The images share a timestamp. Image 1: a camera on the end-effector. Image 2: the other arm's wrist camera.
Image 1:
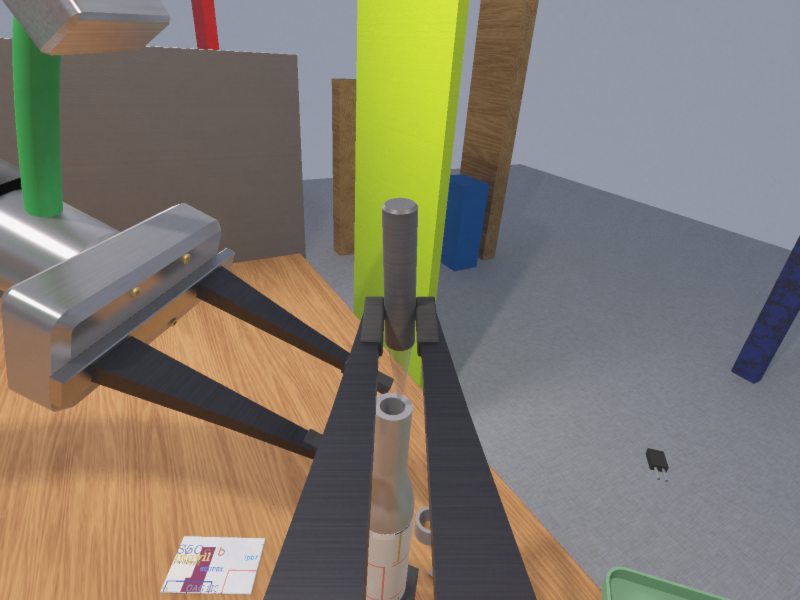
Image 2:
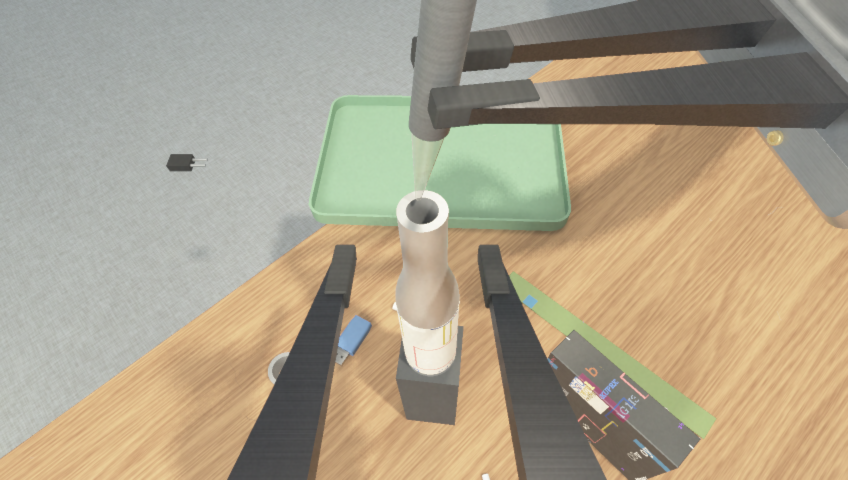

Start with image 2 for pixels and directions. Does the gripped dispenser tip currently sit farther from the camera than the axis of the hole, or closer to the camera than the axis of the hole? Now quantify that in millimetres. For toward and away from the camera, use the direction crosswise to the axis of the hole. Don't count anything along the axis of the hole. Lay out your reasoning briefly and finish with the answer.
Image 2: tip at (418, 198), hole at (422, 210)
Image 1: tip at (399, 400), hole at (392, 406)
Let g be the gap along the axis, d the offset away from image 2's camera, and s the offset to the right in image 2
s ≈ -1.2 mm
In image 2 it looks 4.4 mm out along the axis: 0.6 g + 0.8 d = 4.4
In image 1 it looks 3.0 mm out along the axis: 0.75 g - 0.1 d - 0.66 s = 3.0
Solving: g = 3.3 mm, d = 3.0 mm
Final answer: 3.0 mm farther

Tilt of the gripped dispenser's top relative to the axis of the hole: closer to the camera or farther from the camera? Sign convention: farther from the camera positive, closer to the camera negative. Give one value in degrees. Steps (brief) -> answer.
If it were straight, the gripped dispenser would be seen about 38° from end-on
It's seen about 37° from end-on
Its top leans 38 - 37 = 1° closer to the camera, so its tip points farther from the camera
Final answer: -1

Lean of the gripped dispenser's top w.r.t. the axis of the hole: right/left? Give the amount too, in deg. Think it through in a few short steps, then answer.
Tip at (418, 198)
50 mm back along its center line: (435, 87)
If it were straight, that would be at (410, 83)
The difference has a component of 24.7 px right
At about 3.74 px/mm, that's 24.7 / 3.74 = 6.6 mm
Its top leans asin(6.6 / 50) = 8° that way, so its tip points left
Final answer: 8° right

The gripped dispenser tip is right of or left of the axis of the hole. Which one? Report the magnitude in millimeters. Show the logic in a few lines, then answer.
Tip at (418, 198), hole at (422, 210)
Gap along the axis ≈ 3.3 mm
Pushed straight in, it lands at (418, 204)
Its miss has a component of 3.3 px left
Scale that way ≈ 2.78 px/mm
Offset = 3.3 / 2.78 = 1.2 mm
Final answer: 1.2 mm left
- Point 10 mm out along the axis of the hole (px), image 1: (393, 389)
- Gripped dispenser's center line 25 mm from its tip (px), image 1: (399, 360)
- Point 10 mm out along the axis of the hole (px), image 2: (421, 193)
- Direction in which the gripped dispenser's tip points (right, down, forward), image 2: [-0.09, 0.50, 0.86]
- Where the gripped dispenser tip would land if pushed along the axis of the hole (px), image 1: (399, 405)
